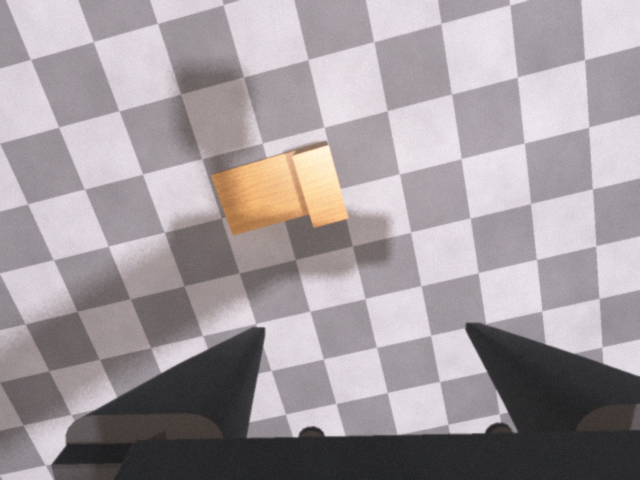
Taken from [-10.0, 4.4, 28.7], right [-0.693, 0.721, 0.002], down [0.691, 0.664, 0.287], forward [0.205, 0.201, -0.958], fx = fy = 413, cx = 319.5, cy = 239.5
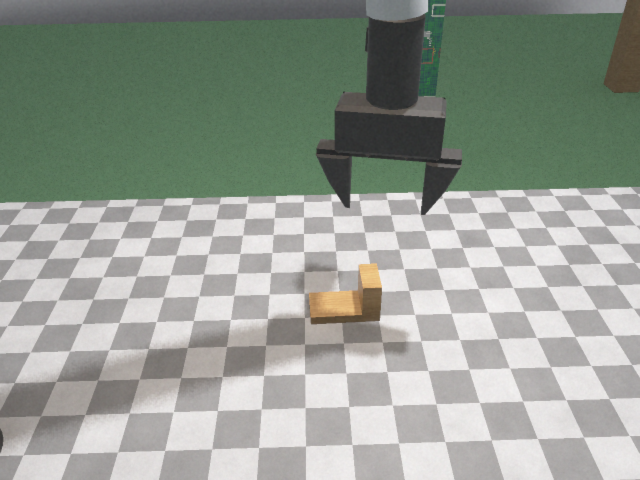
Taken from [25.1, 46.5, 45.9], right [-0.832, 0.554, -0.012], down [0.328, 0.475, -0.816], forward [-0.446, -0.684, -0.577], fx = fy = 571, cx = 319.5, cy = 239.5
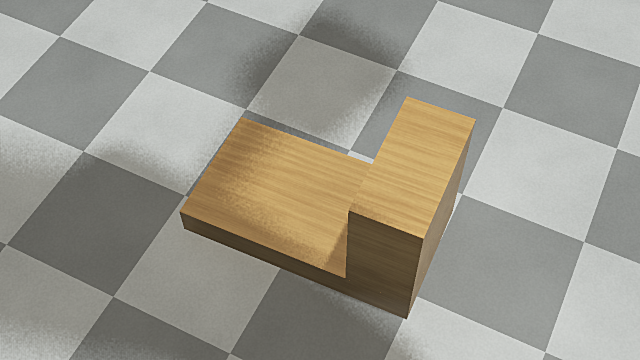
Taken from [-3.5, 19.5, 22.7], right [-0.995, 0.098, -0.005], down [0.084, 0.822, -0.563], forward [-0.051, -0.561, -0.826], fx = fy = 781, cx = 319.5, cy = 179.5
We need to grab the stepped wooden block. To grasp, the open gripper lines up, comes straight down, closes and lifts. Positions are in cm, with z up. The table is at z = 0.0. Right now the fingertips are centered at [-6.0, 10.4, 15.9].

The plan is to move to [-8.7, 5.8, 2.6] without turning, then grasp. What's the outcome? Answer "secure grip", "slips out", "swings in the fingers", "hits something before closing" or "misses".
secure grip

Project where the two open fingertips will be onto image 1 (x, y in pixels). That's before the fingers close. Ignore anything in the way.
[264, 150] and [376, 148]

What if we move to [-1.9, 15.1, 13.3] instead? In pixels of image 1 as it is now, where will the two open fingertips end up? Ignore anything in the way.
[289, 427] and [443, 424]

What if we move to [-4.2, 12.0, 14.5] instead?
[268, 368] and [443, 364]
